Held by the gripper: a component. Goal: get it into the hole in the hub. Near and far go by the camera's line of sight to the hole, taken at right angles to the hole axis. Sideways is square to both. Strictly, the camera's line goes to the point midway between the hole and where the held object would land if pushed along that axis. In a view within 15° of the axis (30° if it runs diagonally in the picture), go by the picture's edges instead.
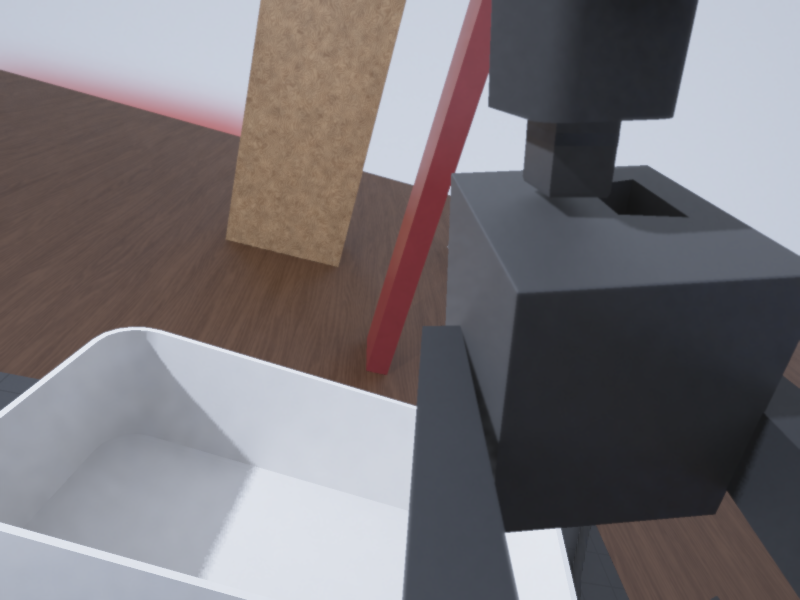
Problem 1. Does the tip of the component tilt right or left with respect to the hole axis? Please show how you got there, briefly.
Tip at (560,187)
20 mm back along its center line: (579,21)
If it were straight, that would be at (585,21)
The difference has a component of 7.8 px left
At about 8.84 px/mm, that's 7.8 / 8.84 = 0.9 mm
Its rear end leans asin(0.9 / 20) = 3° that way, so its tip points right
Answer: Right
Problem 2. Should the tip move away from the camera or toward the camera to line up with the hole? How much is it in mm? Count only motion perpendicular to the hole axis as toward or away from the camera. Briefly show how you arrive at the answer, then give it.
Tip at (560,187), hole at (629,197)
Gap along the axis ≈ 2.2 mm
Pushed straight in, it lands at (558,202)
Its miss has a component of 12.6 px toward the camera
Scale that way ≈ 2.45 px/mm
Offset = 12.6 / 2.45 = 5.1 mm
Answer: Away, 5.1 mm
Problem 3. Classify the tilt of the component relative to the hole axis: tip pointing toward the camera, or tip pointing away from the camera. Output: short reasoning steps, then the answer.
Tip at (560,187)
20 mm back along its center line: (579,21)
If it were straight, that would be at (585,21)
The difference has a component of 1.7 px away from the camera
At about 0.86 px/mm, that's 1.7 / 0.86 = 2.0 mm
Its rear end leans asin(2.0 / 20) = 6° that way, so its tip points toward the camera
Answer: Toward
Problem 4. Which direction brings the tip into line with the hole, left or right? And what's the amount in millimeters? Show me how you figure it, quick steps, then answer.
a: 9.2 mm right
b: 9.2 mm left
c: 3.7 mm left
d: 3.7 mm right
Tip at (560,187), hole at (629,197)
Gap along the axis ≈ 2.2 mm
Pushed straight in, it lands at (558,202)
Its miss has a component of 69.5 px left
Scale that way ≈ 7.55 px/mm
Offset = 69.5 / 7.55 = 9.2 mm
Answer: a
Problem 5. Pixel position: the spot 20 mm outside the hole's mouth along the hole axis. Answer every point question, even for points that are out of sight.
(665,39)
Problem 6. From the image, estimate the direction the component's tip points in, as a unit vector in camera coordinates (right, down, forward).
[0.02, 0.90, 0.43]
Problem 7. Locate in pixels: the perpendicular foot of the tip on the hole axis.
(632,182)
